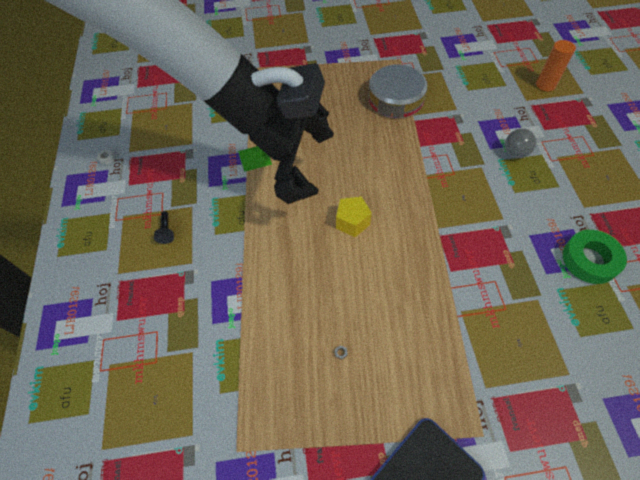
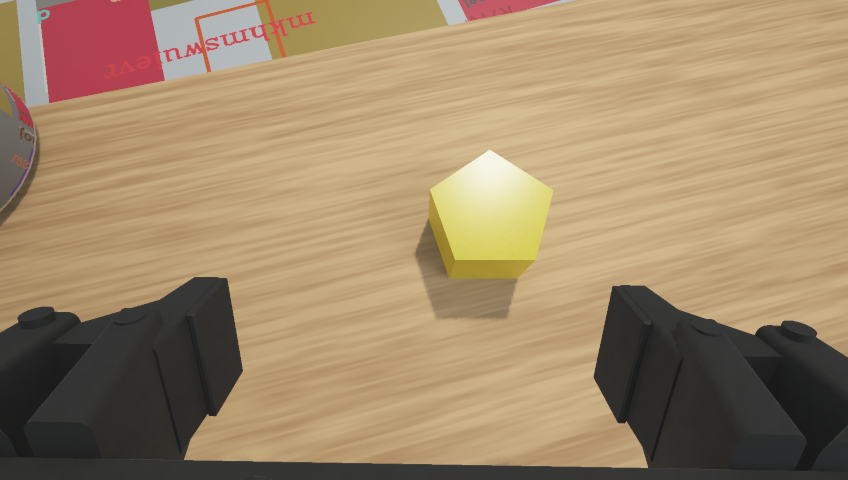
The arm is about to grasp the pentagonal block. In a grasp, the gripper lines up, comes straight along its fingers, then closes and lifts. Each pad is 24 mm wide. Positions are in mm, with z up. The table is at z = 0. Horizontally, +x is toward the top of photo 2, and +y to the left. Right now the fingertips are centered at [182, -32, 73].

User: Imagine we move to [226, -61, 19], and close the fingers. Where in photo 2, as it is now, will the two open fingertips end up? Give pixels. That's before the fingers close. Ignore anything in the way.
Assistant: [390, 222] and [605, 226]

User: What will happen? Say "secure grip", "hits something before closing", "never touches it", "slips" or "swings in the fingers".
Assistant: secure grip
